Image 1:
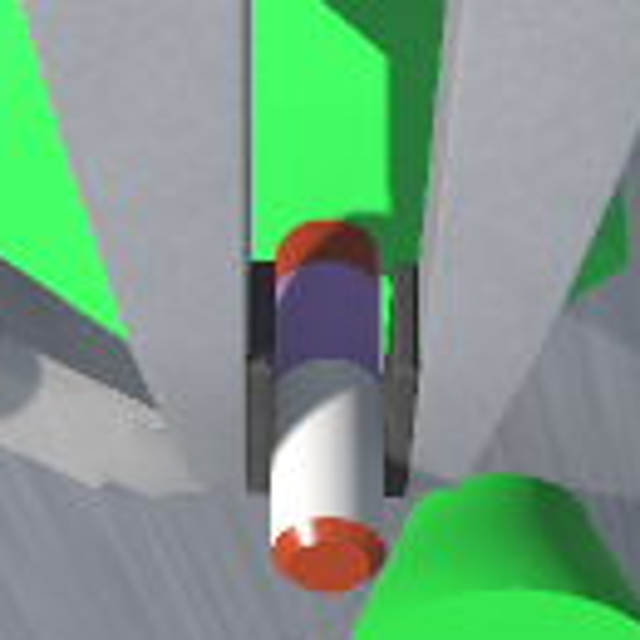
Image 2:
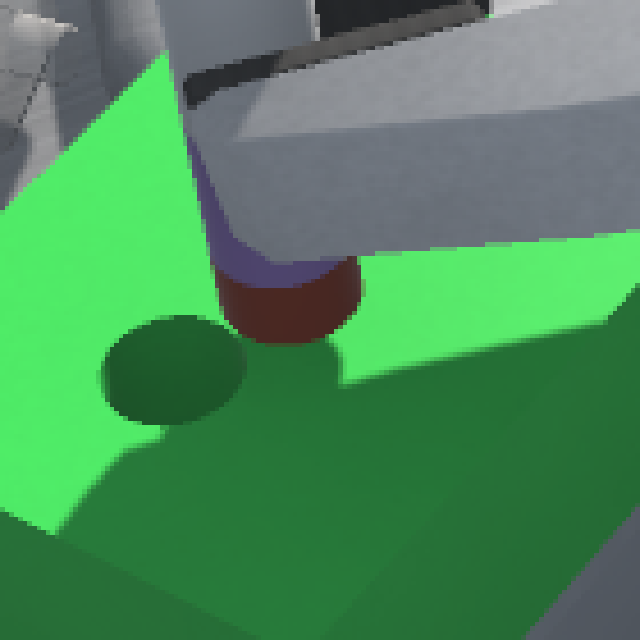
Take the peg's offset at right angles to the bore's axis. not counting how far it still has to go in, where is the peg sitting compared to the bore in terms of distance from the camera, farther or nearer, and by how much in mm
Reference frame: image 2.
farther, 0.8 mm
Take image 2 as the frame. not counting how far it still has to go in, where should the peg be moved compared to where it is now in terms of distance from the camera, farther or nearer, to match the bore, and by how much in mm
nearer, 0.8 mm
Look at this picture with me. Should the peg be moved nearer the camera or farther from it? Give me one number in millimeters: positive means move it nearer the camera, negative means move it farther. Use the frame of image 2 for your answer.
+0.8 mm
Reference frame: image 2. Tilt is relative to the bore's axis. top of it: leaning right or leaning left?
right
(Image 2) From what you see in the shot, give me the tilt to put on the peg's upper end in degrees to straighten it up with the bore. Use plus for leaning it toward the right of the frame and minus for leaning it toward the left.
-1.8°
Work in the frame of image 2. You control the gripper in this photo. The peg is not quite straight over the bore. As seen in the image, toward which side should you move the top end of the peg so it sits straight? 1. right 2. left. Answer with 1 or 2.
2
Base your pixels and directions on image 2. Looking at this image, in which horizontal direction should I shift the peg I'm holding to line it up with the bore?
To the left.
